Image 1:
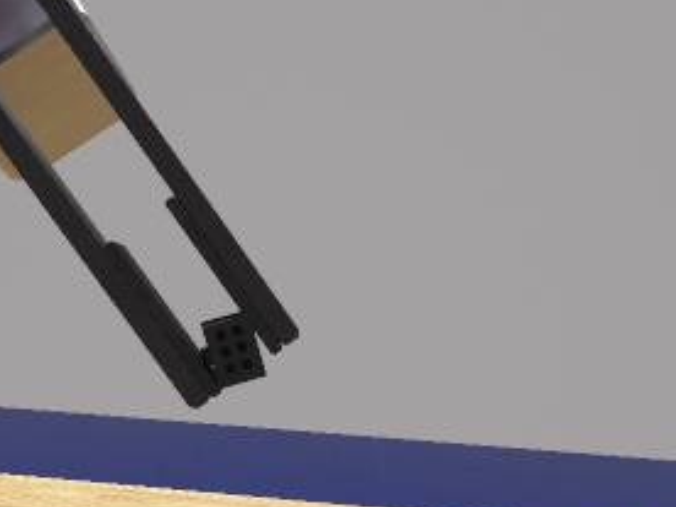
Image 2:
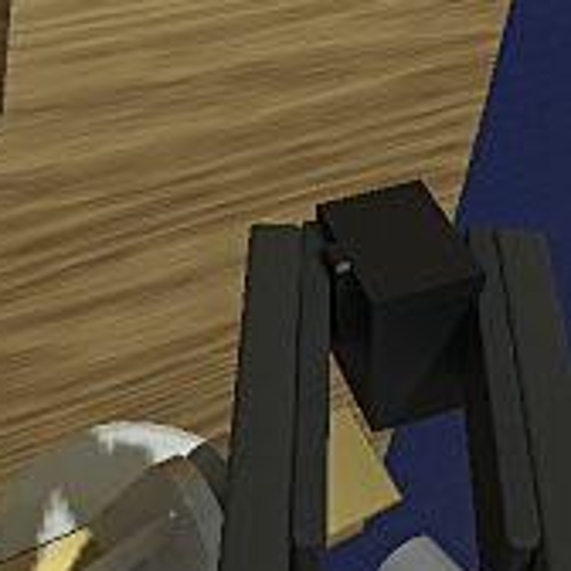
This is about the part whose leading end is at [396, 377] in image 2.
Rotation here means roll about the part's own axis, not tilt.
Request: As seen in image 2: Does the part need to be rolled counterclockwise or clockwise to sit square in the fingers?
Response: clockwise

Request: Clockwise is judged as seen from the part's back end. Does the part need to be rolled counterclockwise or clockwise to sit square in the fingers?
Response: clockwise

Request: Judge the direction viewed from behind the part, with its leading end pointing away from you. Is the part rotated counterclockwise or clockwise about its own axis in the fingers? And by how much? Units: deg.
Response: 20° counterclockwise

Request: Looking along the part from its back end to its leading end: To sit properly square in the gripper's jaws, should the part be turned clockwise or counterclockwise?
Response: clockwise
